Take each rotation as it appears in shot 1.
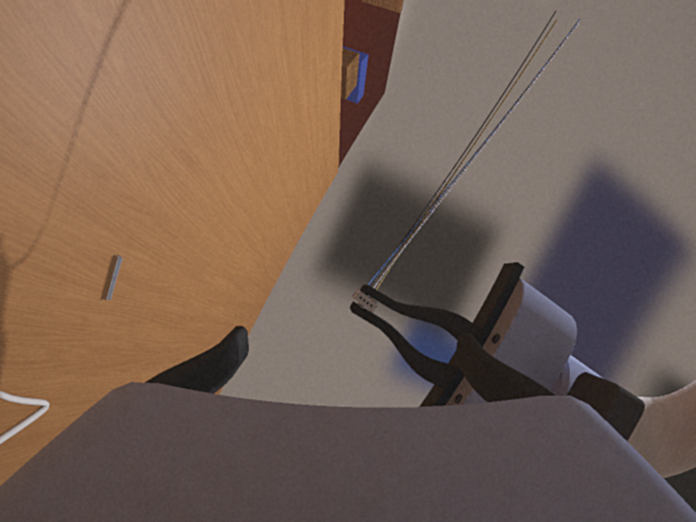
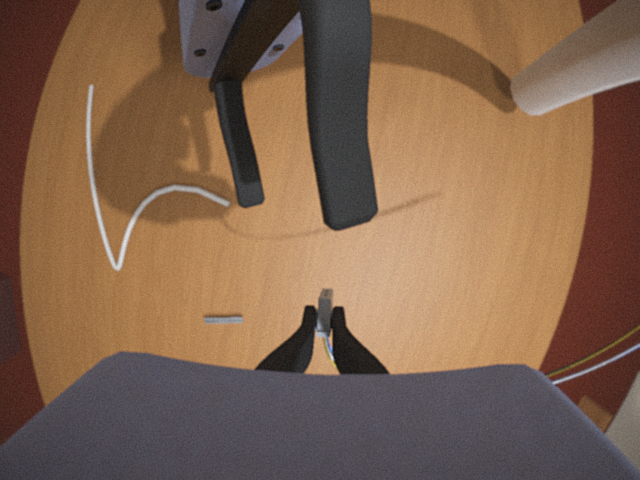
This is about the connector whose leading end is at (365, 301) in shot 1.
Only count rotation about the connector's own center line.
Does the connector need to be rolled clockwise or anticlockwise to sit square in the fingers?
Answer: Anticlockwise
